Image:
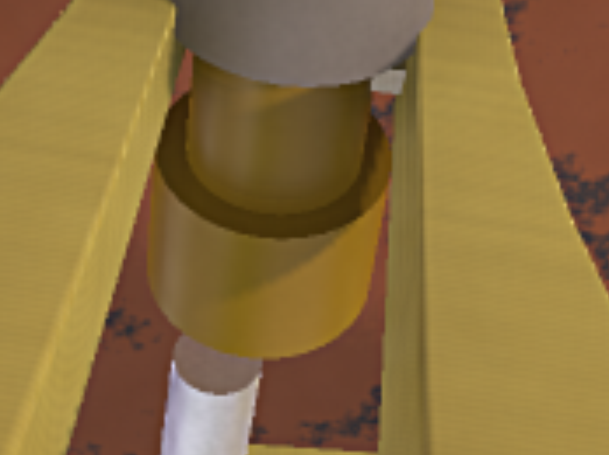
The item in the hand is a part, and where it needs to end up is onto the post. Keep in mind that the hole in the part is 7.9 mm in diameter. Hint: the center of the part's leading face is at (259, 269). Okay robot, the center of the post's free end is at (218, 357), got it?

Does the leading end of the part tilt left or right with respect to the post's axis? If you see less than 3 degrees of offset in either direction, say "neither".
neither
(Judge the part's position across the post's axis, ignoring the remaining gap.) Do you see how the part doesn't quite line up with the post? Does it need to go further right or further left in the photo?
It needs to go further left.
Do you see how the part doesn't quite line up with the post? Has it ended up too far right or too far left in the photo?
It's ended up too far right.
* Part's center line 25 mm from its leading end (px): (289, 31)
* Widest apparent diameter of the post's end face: 90 px
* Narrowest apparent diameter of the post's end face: 73 px
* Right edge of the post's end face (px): (262, 363)
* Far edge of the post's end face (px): (224, 321)
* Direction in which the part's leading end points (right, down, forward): [-0.12, 0.82, 0.55]
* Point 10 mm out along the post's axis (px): (230, 277)
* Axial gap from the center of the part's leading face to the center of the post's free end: 11.6 mm
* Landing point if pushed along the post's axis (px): (243, 361)
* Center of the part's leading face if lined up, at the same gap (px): (232, 264)
